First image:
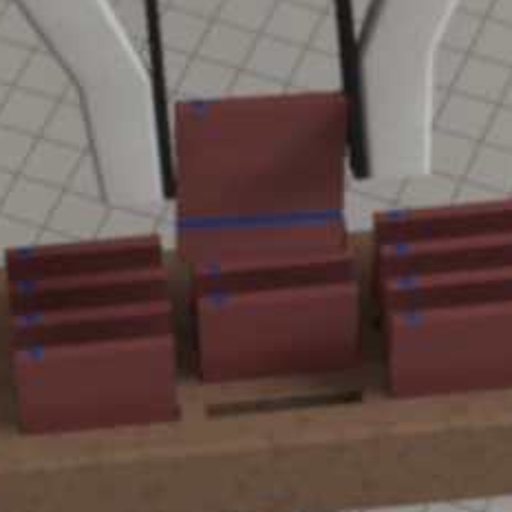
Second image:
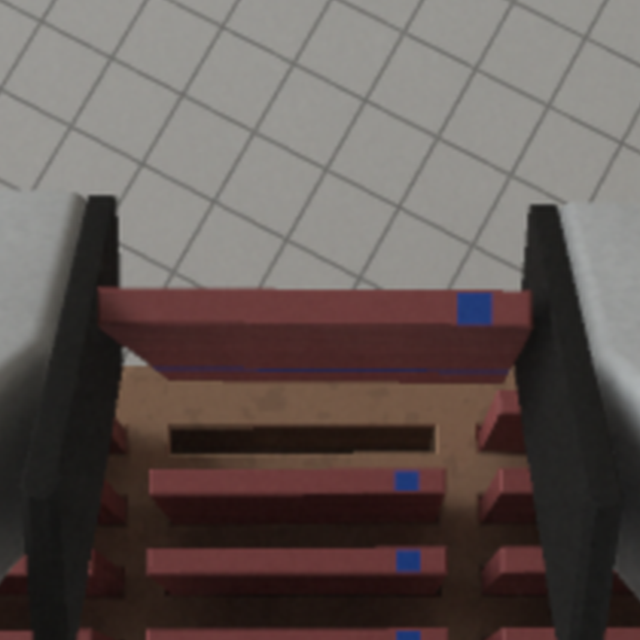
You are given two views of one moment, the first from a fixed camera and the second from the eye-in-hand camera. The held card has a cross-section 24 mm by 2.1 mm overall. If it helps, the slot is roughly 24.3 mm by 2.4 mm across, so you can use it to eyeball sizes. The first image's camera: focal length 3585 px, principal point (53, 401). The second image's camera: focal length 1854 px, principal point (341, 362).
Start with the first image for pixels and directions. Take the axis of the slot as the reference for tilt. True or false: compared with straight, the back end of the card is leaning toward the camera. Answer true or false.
false

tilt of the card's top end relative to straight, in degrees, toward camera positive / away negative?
-5.4°

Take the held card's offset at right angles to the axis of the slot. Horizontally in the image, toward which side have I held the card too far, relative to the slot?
The left.

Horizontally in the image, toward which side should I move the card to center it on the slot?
The right.

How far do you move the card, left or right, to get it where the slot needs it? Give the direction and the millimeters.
3 mm right
